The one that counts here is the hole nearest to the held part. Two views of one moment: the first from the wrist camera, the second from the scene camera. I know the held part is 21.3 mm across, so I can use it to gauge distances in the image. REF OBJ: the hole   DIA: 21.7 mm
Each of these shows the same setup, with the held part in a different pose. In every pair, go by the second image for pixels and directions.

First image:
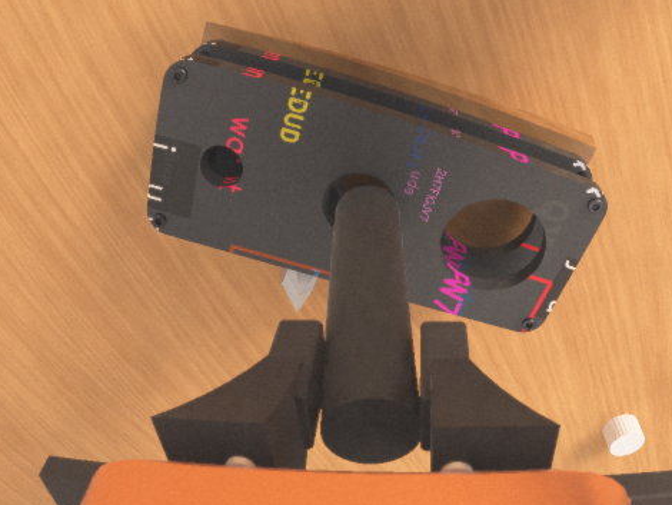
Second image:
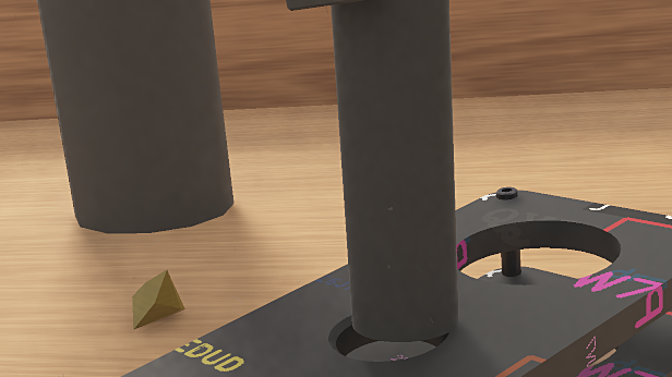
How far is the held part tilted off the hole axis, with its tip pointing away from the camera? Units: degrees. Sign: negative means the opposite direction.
-4
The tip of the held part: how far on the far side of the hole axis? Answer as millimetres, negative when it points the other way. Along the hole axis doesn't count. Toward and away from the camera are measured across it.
2
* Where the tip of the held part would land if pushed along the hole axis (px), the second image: [405, 327]
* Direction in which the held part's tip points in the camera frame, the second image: [0.11, 0.93, 0.34]

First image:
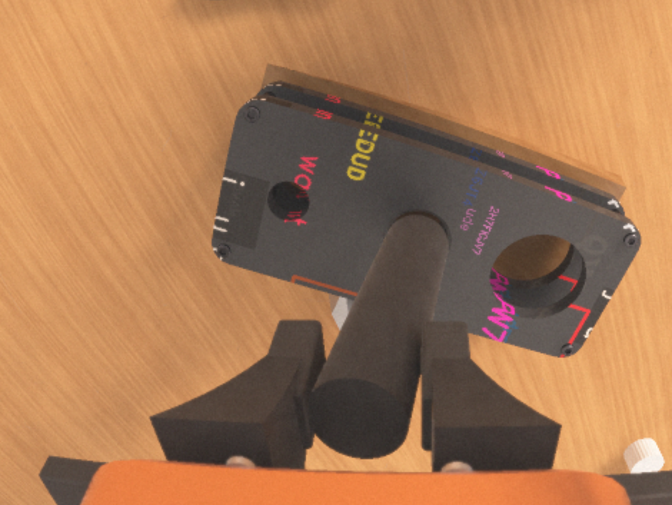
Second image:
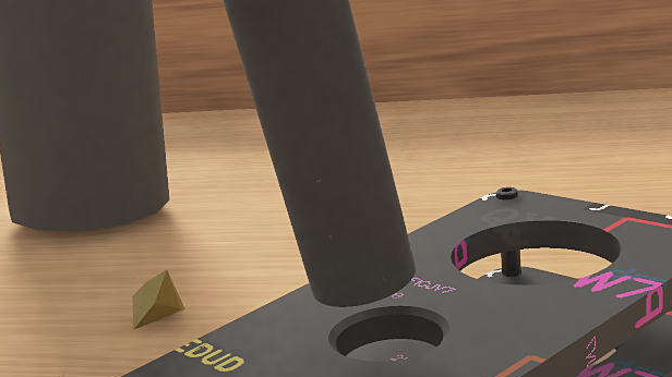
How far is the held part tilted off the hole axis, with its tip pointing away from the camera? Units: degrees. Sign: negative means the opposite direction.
4
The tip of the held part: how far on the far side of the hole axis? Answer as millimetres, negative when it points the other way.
2
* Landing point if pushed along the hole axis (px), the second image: [369, 329]
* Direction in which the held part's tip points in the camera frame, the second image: [0.30, 0.85, 0.43]

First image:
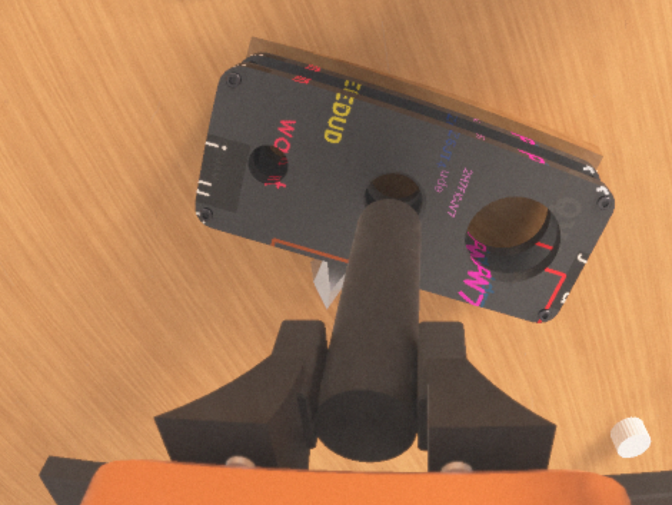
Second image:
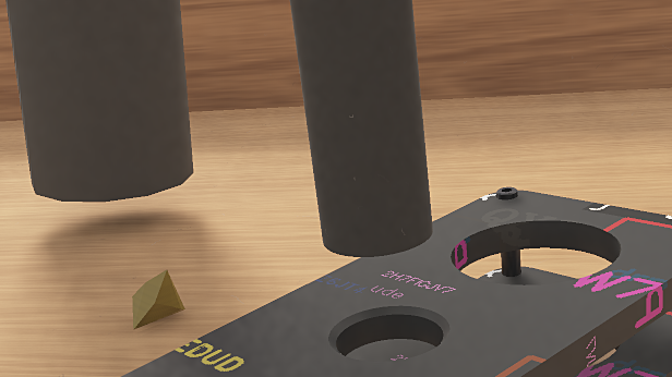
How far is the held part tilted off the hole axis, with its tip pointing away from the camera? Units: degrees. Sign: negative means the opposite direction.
0
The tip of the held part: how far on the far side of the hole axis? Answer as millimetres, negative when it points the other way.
0
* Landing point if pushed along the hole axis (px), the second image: [388, 332]
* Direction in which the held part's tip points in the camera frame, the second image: [0.17, 0.90, 0.40]

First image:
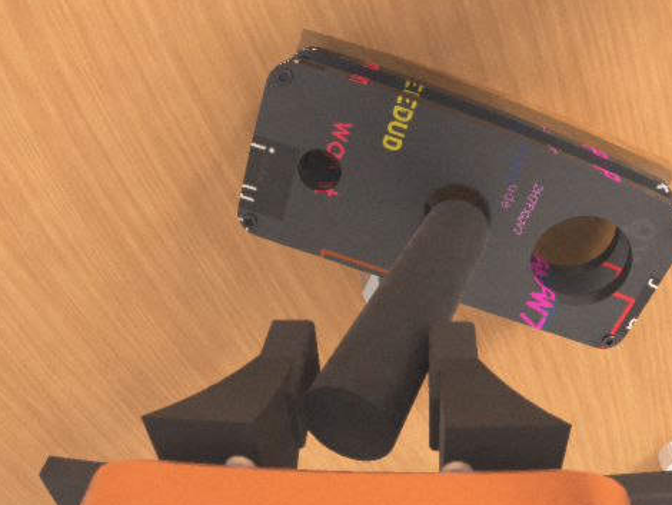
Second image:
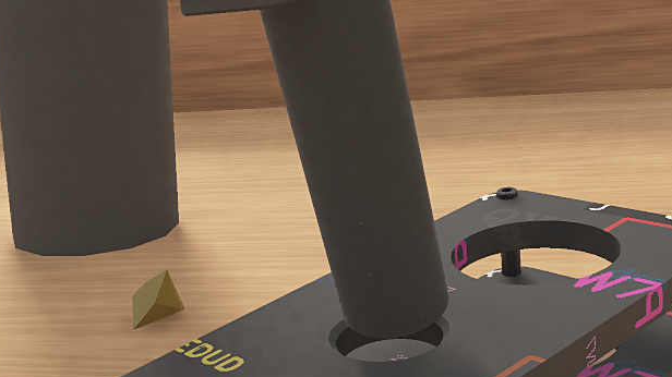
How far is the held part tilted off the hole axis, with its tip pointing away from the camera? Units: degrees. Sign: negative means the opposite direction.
12
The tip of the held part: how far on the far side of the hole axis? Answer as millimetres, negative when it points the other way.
0
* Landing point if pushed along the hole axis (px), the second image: [398, 330]
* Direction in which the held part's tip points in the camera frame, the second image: [0.28, 0.79, 0.55]

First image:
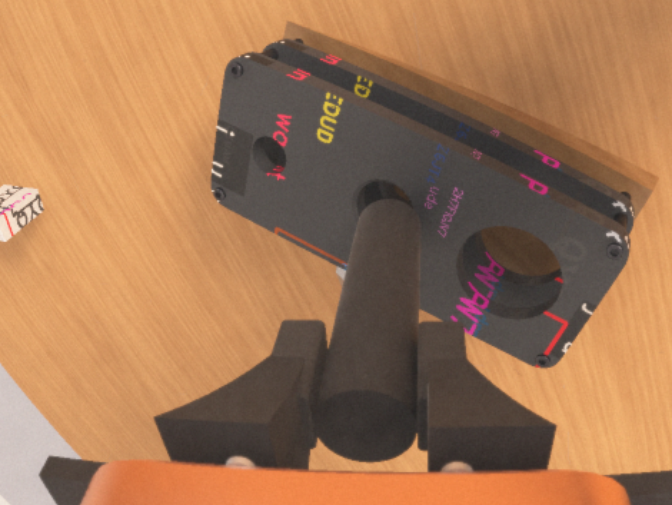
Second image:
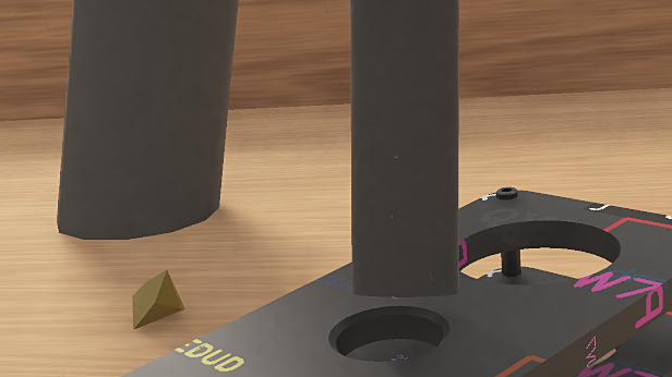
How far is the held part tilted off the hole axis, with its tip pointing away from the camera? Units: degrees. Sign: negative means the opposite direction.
-20
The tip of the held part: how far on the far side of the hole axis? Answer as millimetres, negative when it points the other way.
4
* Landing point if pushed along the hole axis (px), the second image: [407, 321]
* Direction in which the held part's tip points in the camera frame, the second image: [0.02, 1.00, 0.08]

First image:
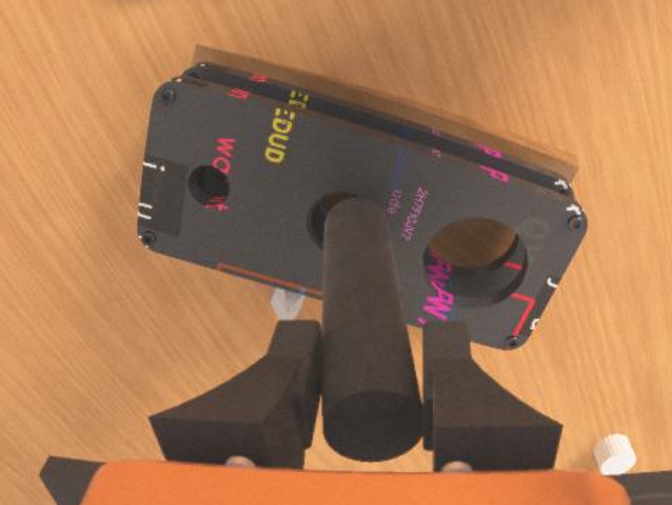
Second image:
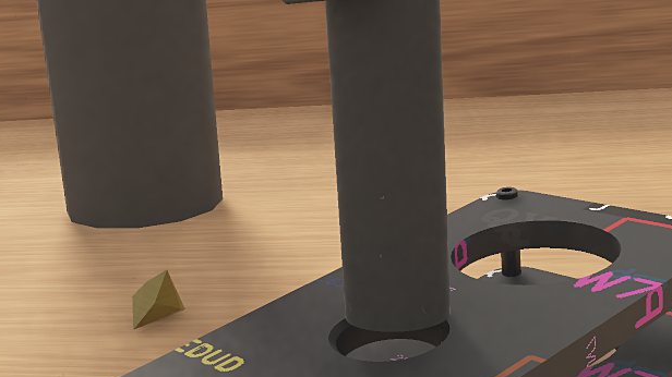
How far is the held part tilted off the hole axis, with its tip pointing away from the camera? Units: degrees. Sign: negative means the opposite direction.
-7
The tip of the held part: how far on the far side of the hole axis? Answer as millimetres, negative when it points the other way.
4
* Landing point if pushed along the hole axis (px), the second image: [398, 321]
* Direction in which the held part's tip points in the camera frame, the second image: [0.10, 0.95, 0.29]
